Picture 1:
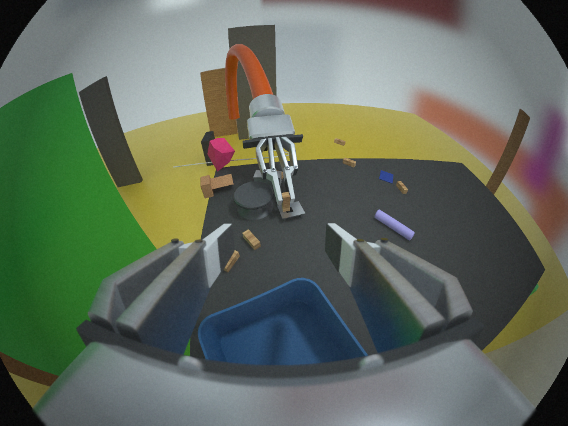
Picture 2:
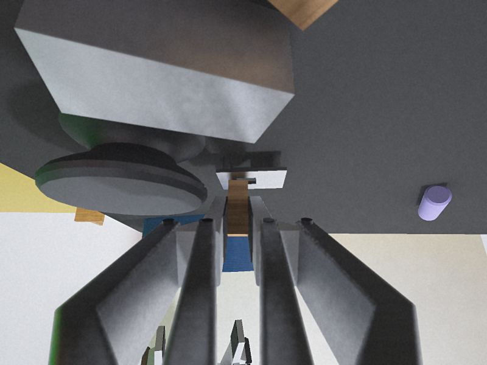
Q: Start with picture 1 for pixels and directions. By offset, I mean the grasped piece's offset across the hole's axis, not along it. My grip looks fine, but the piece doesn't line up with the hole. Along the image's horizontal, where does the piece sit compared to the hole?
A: To the left of it.

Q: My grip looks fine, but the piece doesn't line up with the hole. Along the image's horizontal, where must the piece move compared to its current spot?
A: To the right of it.
